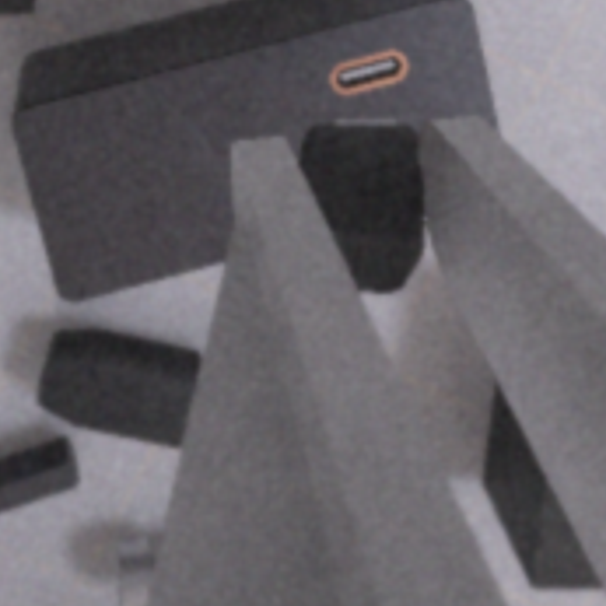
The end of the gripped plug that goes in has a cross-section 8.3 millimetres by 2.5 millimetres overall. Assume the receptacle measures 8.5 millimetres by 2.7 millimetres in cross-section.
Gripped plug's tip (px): (365, 128)
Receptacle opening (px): (369, 72)
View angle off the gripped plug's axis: 24.2 deg
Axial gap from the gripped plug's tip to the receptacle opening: 16 mm
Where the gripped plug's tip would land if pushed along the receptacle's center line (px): (336, 78)
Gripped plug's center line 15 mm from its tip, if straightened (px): (399, 185)

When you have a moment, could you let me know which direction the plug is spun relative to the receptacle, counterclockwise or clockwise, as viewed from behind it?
Clockwise

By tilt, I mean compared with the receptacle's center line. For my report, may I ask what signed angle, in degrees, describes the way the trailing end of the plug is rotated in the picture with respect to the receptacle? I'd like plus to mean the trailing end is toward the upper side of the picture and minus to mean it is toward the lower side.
-2.6°

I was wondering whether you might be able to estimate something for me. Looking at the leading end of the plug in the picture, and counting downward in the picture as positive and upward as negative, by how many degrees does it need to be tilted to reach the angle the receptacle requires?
+2.6°

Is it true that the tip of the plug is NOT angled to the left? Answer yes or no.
yes

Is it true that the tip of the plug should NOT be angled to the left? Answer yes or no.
no
